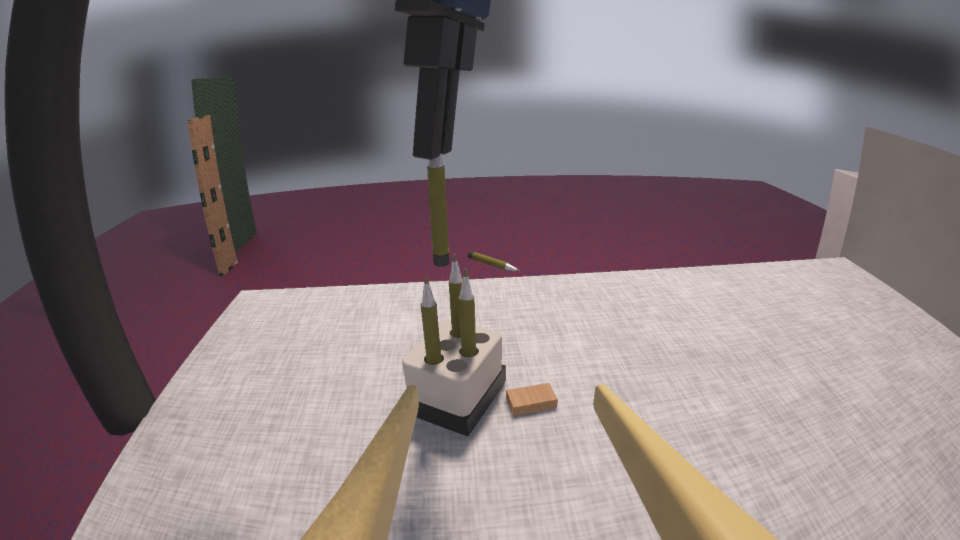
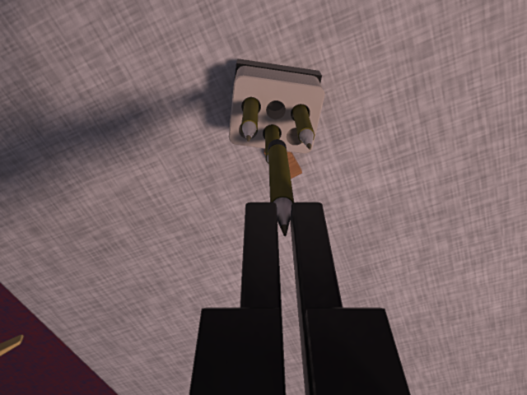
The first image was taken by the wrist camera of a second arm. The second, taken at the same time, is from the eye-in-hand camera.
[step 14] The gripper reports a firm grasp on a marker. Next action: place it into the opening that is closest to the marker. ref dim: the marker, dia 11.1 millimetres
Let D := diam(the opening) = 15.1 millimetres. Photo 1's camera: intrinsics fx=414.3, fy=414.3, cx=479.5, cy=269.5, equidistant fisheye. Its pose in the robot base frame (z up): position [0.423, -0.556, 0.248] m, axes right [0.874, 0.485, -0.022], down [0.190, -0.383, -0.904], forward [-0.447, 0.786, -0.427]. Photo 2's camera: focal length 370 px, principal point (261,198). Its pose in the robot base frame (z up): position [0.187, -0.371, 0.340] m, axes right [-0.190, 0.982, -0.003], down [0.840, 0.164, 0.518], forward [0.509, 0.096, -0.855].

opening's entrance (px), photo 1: (446,345)
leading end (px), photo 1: (441,264)
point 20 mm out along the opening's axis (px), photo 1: (445,323)
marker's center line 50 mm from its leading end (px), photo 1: (437,193)
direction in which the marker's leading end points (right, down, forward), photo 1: [0.02, 0.91, 0.42]
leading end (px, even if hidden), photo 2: (277,147)
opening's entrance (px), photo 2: (275,110)
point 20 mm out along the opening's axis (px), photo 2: (276,118)
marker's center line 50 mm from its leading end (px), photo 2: (280,187)
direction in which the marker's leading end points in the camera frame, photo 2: [0.00, -0.52, 0.86]
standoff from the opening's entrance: 68.6 mm
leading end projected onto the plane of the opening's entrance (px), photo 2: (274,111)
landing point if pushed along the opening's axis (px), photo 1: (447,346)

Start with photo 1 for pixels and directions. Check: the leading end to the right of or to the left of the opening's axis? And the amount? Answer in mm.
right, 0.4 mm

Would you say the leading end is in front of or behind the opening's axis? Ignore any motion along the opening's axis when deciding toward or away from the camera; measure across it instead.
in front

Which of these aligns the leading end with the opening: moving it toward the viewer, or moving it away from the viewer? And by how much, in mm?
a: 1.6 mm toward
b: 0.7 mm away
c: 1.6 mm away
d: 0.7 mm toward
c

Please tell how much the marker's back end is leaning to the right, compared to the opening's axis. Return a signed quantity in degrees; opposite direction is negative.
0

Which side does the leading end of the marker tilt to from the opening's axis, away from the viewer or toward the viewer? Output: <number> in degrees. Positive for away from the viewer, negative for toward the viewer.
0
